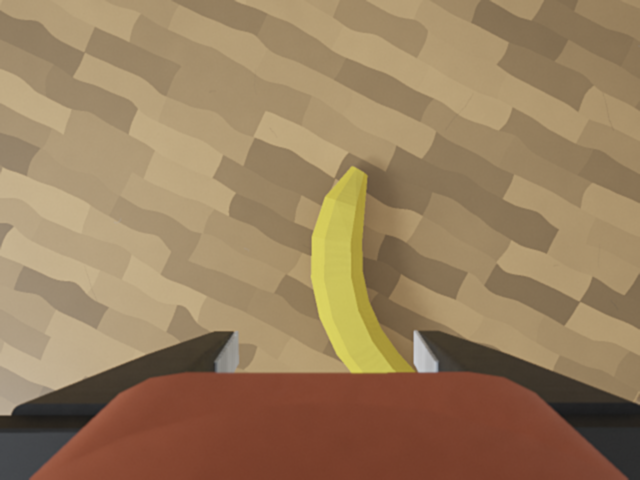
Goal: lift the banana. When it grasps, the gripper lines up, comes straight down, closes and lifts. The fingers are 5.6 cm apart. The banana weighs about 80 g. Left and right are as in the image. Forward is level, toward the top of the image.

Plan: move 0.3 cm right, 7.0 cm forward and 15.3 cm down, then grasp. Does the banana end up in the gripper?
No.

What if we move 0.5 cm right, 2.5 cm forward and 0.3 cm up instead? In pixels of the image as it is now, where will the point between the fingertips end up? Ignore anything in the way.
(341, 271)

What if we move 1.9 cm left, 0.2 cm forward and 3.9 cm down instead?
(277, 314)

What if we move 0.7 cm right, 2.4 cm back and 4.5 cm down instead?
(343, 372)
